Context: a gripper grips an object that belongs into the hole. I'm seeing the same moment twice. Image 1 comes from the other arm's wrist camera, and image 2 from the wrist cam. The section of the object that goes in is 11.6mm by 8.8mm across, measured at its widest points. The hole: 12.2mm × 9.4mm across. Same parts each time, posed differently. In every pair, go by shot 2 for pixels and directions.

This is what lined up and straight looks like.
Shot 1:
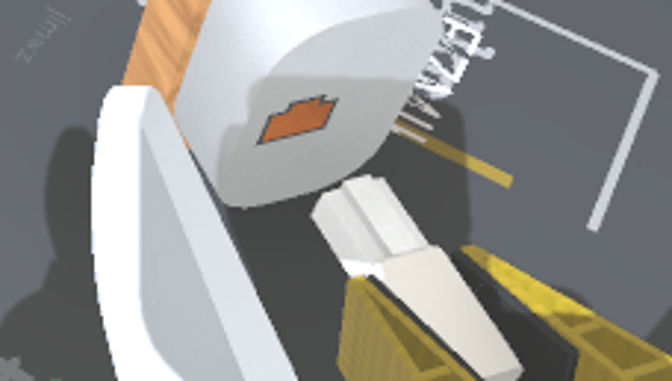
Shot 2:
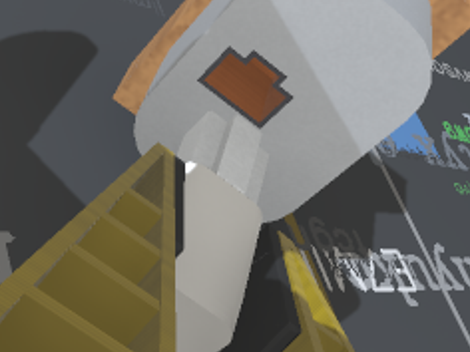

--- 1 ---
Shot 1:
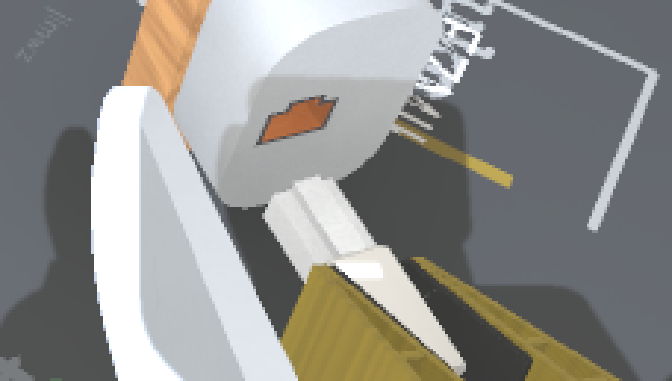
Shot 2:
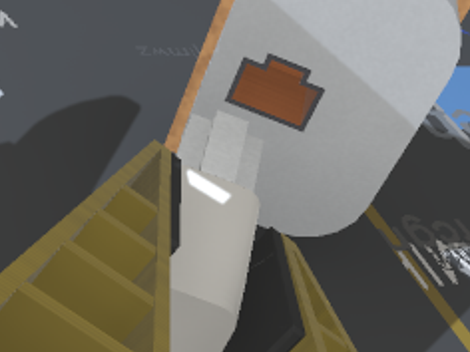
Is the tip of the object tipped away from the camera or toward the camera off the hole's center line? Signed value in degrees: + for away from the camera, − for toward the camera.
-1

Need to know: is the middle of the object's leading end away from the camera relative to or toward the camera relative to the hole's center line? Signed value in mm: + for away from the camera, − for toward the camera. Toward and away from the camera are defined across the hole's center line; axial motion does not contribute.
3.3
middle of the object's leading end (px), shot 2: [221, 142]
